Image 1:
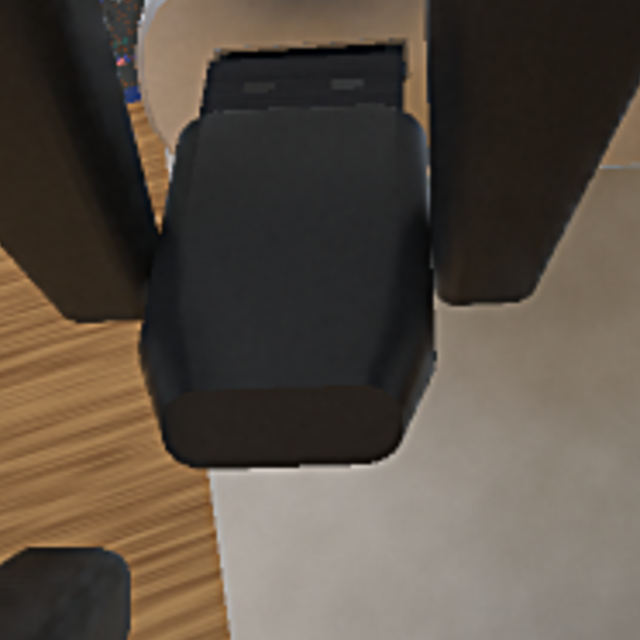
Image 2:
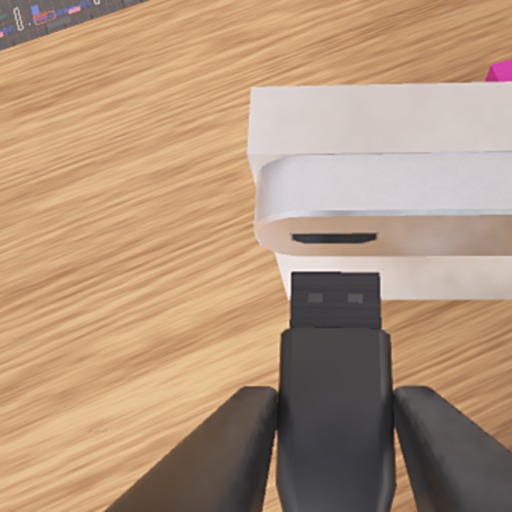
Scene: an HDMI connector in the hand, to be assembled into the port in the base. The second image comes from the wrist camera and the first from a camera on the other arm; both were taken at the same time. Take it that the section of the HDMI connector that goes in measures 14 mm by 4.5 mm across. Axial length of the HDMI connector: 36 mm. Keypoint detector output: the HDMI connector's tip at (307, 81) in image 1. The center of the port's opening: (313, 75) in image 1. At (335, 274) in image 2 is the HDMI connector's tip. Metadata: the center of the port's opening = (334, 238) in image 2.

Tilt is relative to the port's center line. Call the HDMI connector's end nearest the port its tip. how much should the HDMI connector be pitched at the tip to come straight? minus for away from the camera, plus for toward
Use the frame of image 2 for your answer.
-2°
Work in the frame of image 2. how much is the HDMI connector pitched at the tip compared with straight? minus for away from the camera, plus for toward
+2°
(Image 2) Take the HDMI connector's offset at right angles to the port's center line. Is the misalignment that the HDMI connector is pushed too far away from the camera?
No
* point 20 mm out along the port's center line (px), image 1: (304, 217)
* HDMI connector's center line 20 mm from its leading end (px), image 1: (295, 247)
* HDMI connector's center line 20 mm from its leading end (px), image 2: (335, 407)
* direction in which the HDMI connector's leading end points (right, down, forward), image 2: [0.02, -0.91, 0.40]
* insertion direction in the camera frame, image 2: [0.01, -0.90, 0.44]
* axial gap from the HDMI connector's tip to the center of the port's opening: 8 mm
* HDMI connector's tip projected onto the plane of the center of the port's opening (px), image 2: (334, 230)
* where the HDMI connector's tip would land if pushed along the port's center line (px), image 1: (311, 34)
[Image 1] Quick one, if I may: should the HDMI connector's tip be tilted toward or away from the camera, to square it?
Away
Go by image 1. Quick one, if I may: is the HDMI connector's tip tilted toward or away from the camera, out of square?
Toward
